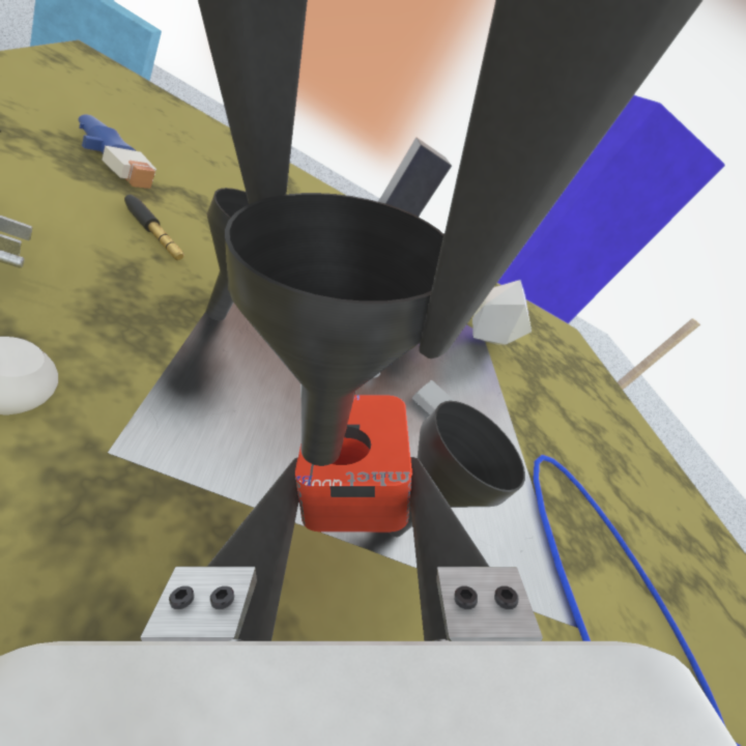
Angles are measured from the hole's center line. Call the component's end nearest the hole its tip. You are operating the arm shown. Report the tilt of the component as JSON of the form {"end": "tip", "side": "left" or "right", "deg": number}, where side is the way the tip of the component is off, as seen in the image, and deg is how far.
{"end": "tip", "side": "left", "deg": 7.8}
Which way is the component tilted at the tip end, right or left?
Left
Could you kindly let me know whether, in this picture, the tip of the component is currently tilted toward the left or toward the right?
The tip is tilted toward the left.
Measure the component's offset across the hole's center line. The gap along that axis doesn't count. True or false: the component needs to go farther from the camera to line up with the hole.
True
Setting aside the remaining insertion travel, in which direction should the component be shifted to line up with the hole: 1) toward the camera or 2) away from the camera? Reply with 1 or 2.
2
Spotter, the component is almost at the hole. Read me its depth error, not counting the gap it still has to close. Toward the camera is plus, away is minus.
+11.2 mm
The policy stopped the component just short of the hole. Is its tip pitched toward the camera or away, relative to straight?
Its tip is pitched away from the camera.
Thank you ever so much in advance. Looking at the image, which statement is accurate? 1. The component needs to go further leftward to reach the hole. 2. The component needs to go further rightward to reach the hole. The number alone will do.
2
